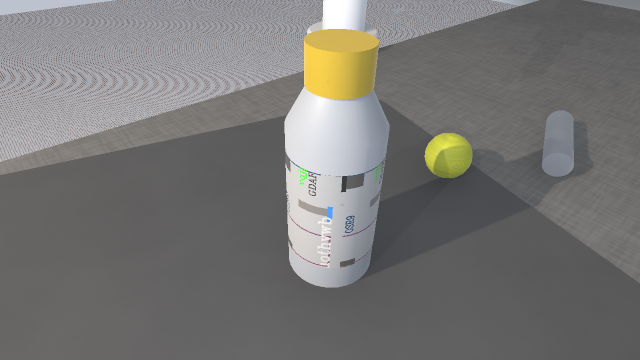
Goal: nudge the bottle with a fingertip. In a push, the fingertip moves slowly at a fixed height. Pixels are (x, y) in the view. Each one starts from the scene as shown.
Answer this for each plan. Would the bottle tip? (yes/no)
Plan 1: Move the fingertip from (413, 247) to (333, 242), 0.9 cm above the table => no
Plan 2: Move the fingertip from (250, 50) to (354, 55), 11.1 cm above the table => yes
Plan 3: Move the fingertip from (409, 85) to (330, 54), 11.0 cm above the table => yes
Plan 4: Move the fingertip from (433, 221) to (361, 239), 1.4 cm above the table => no
